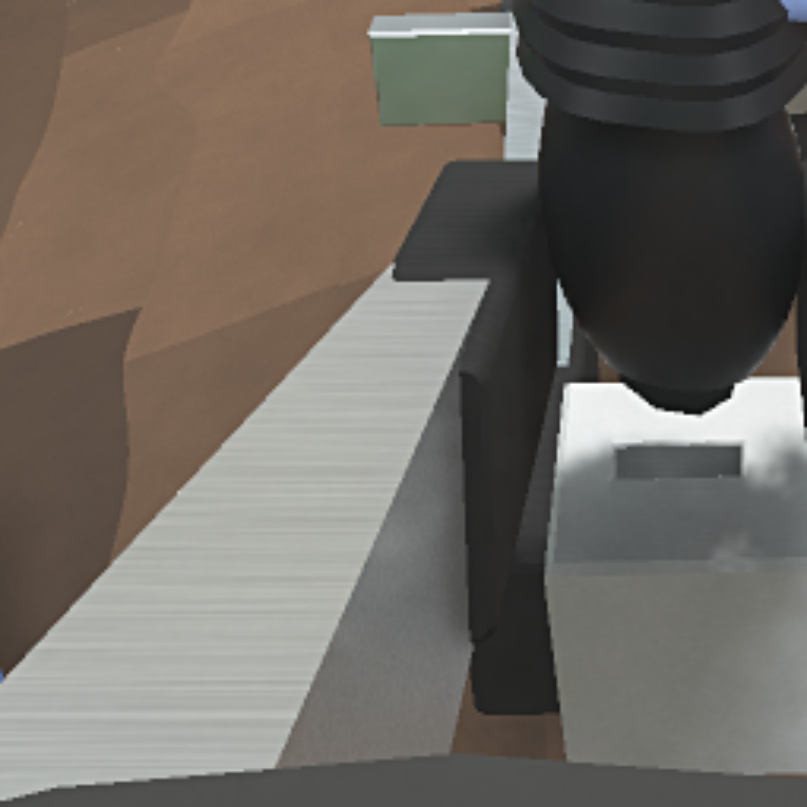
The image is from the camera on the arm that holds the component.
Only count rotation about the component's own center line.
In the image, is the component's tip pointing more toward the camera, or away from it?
away
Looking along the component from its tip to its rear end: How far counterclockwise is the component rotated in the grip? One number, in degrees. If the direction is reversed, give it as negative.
10.5
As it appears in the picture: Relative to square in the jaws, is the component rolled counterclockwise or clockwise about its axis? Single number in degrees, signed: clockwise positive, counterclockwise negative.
10.5
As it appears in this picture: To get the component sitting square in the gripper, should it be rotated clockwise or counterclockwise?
counterclockwise
